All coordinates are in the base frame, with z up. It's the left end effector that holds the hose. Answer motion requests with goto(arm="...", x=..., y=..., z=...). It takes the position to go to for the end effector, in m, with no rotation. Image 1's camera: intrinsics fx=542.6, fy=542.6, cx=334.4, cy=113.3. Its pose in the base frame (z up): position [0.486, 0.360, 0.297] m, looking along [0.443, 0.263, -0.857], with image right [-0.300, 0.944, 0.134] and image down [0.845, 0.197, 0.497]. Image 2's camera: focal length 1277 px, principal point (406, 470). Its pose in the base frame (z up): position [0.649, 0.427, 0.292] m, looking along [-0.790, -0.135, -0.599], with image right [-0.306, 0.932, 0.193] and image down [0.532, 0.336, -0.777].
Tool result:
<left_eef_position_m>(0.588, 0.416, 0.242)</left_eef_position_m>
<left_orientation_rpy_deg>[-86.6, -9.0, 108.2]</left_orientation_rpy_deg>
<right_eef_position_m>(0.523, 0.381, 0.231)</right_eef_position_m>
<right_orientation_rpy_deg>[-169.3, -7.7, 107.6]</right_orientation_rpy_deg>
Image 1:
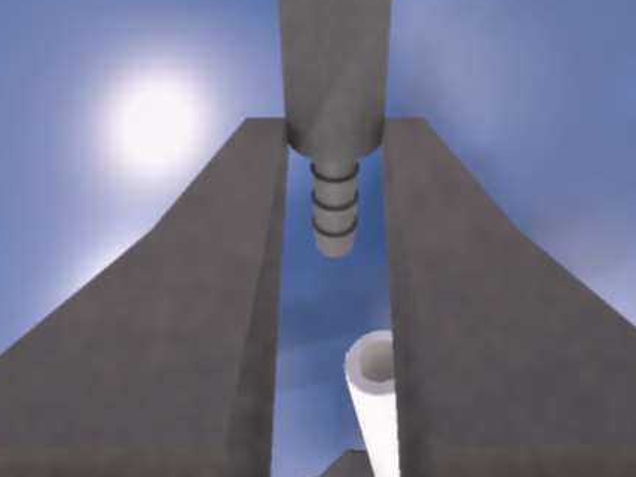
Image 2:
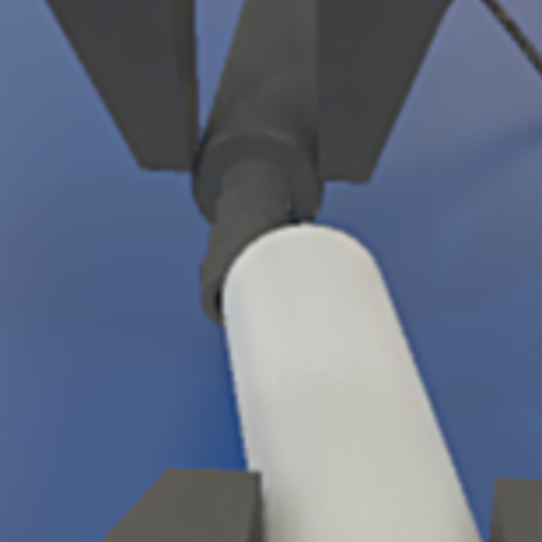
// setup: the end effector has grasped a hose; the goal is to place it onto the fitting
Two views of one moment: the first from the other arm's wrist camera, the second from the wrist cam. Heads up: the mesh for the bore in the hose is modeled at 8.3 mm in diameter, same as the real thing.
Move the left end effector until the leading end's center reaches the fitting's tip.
goto(arm="left", x=0.574, y=0.405, z=0.230)
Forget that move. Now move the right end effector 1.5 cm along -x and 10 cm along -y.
goto(arm="right", x=0.508, y=0.281, z=0.231)
